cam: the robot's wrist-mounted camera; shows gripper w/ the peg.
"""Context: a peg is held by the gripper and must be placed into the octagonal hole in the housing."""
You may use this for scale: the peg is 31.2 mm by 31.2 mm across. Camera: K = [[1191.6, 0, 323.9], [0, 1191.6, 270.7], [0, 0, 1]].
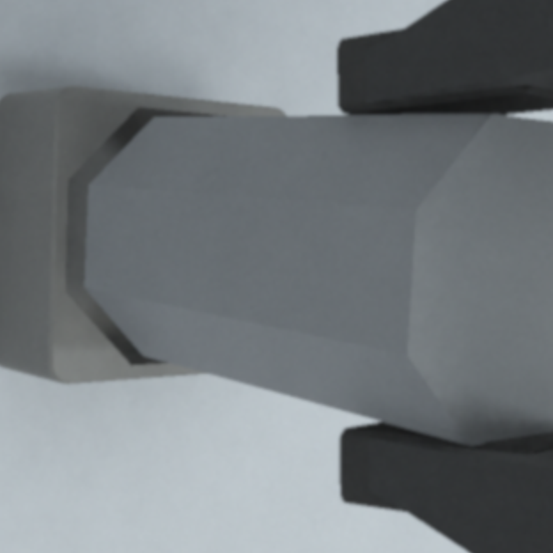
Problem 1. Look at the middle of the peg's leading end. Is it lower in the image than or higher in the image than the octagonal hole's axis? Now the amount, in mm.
0.0 mm
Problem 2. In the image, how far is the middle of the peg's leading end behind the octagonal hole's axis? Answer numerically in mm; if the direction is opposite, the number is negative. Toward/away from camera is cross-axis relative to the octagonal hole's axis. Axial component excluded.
-1.2
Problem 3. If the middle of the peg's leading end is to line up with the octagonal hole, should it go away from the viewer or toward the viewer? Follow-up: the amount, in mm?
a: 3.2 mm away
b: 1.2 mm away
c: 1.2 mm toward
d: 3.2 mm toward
b
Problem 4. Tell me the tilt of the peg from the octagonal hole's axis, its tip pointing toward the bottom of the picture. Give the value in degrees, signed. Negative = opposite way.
-2
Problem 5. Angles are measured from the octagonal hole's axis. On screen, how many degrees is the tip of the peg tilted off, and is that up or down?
2°, up
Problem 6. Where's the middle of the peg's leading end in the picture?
[190, 238]
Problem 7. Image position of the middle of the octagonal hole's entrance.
[179, 237]
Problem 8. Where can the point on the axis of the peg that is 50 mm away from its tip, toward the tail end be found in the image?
[465, 273]
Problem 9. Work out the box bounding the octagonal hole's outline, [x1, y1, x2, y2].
[65, 108, 279, 364]
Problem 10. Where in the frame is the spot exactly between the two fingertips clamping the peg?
[376, 270]
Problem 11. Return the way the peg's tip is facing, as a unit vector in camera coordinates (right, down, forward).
[-0.65, -0.09, 0.76]
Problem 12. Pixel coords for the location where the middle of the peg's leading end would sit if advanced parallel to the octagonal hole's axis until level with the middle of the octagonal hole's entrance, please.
[172, 236]
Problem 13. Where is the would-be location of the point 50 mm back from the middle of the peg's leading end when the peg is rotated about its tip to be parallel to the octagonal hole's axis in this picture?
[467, 256]
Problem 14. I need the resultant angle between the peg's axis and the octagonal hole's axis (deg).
2 deg
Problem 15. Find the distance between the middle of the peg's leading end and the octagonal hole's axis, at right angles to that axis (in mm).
1.2 mm
